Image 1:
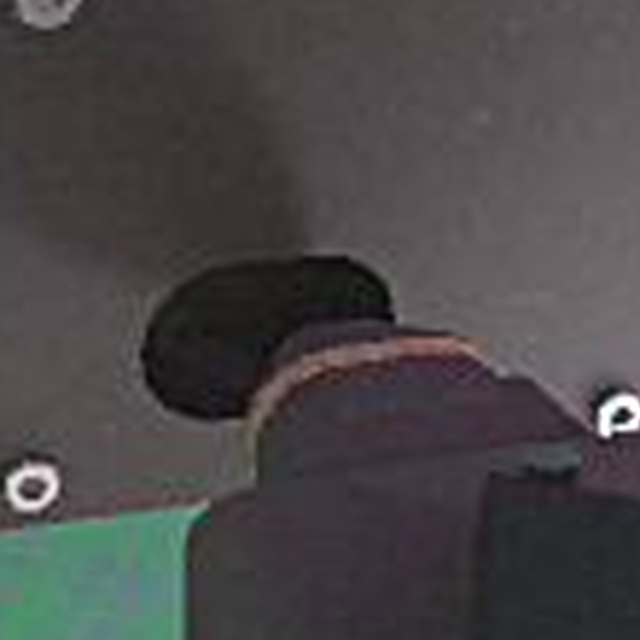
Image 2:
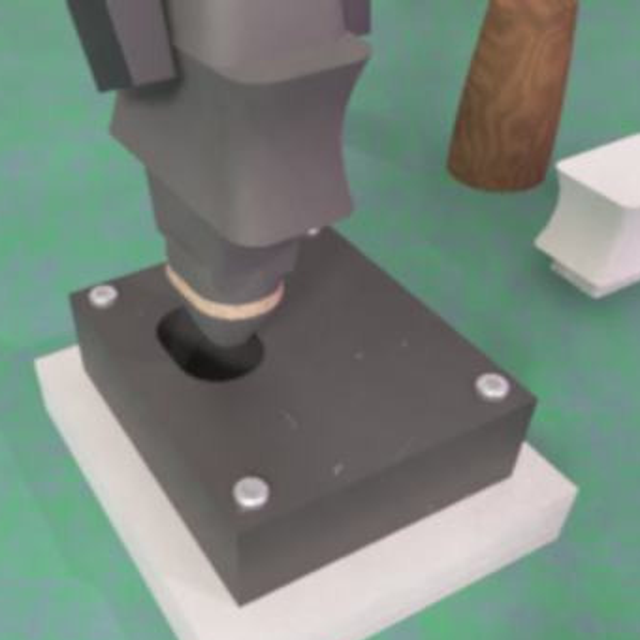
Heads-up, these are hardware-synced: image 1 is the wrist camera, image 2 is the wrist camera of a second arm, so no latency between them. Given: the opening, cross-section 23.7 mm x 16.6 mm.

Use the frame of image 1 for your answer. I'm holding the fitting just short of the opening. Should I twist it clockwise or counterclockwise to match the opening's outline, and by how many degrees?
Clockwise, 2 degrees.
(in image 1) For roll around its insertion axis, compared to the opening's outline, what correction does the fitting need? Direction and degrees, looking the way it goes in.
Clockwise 2°
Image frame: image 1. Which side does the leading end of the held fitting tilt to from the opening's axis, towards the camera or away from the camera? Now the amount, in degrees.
1° away
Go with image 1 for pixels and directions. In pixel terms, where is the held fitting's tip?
(333, 357)
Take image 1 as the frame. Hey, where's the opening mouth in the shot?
(269, 339)
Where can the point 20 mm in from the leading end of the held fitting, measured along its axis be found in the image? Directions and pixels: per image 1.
(412, 483)
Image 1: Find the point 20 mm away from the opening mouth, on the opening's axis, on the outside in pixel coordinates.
(341, 466)
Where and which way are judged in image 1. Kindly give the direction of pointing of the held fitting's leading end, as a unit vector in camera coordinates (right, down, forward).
[-0.40, -0.62, 0.67]
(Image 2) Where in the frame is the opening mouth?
(209, 340)
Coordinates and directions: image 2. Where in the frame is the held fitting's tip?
(223, 329)
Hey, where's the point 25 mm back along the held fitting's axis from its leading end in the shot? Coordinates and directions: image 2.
(222, 200)
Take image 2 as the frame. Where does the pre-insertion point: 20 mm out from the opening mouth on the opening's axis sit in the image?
(204, 246)
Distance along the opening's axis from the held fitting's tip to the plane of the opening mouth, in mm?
5.2 mm
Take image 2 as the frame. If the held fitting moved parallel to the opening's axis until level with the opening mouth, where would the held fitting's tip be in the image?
(224, 351)
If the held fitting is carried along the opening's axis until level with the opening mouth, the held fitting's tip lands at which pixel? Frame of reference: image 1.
(315, 326)
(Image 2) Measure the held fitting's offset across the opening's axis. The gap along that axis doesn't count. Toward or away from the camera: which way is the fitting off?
Toward the camera
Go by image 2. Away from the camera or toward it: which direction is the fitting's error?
Toward the camera.
